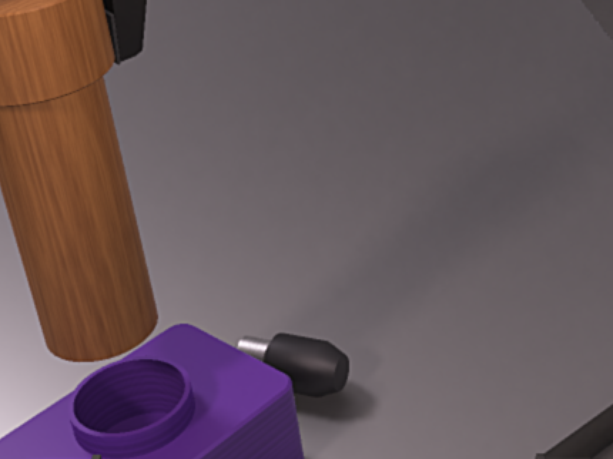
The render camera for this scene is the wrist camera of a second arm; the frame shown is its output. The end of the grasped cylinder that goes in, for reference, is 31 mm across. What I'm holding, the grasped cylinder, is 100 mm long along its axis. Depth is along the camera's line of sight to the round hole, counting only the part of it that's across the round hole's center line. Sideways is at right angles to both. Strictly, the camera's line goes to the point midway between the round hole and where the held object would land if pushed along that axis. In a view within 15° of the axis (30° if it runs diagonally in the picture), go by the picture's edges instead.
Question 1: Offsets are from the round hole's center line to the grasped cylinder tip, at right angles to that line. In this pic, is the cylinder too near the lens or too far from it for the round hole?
Too far
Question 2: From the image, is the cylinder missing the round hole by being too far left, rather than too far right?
Yes
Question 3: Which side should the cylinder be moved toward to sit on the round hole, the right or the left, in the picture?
right
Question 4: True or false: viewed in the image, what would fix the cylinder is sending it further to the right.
True
